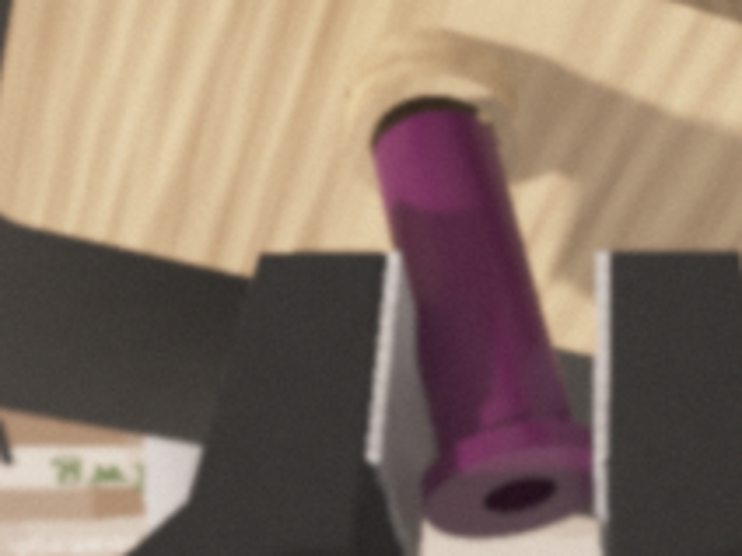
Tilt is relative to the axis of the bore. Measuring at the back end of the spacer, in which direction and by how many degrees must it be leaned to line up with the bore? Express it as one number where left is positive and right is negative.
+9°
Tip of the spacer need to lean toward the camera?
No
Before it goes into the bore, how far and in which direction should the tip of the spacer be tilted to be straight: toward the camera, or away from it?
14° away from the camera
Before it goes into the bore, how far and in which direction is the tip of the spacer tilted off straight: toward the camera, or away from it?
14° toward the camera
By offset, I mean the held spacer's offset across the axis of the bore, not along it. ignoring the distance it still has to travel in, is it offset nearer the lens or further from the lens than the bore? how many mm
nearer the lens, 1.3 mm
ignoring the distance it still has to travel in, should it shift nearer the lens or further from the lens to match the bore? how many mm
further from the lens, 1.3 mm
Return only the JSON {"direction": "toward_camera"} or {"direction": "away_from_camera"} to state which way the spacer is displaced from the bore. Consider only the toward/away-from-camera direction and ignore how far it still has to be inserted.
{"direction": "toward_camera"}
